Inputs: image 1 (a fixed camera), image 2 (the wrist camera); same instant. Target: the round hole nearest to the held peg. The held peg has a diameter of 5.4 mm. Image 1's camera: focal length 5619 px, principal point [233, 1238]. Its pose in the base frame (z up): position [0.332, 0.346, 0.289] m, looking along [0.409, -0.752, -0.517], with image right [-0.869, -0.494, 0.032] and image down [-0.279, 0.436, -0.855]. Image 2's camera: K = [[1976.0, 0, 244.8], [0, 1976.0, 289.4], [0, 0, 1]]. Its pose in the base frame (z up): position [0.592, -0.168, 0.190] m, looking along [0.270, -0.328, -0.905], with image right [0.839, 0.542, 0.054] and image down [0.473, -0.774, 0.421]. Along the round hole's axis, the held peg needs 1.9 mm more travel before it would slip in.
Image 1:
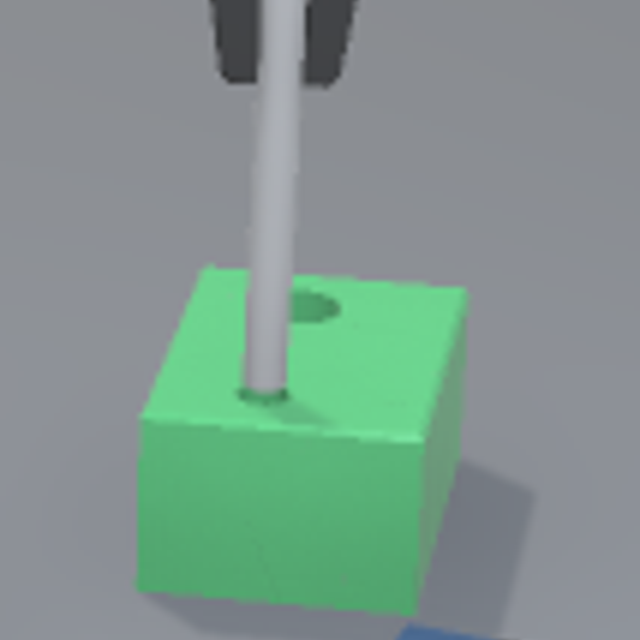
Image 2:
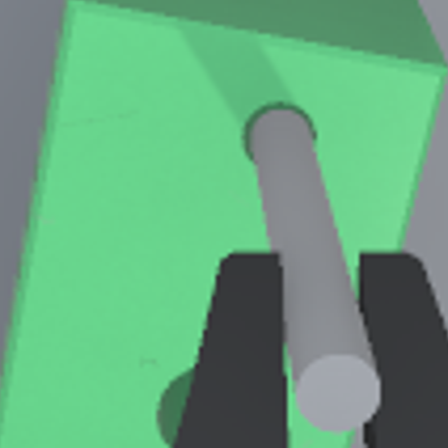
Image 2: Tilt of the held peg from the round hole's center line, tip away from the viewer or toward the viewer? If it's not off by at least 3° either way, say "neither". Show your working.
Tip at [280, 137]
50 mm back along its center line: [329, 355]
If it were straight, that would be at [333, 403]
The difference has a component of 46.8 px toward the viewer
At about 13.41 px/mm, that's 46.8 / 13.41 = 3.5 mm
Its back end leans asin(3.5 / 50) = 4° that way, so its tip points away from the viewer
Answer: Away
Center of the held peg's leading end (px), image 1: [264, 381]
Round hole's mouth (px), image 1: [263, 394]
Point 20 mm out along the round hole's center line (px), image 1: [269, 238]
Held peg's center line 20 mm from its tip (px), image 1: [272, 230]
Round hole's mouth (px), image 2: [279, 137]
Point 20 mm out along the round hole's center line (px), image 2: [296, 224]
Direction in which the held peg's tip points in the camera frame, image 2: [-0.05, -0.36, 0.93]
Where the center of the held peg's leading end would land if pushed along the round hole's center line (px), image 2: [279, 130]
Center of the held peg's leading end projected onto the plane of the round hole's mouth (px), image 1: [264, 396]

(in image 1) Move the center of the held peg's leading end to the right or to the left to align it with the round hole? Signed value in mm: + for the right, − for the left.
0.0
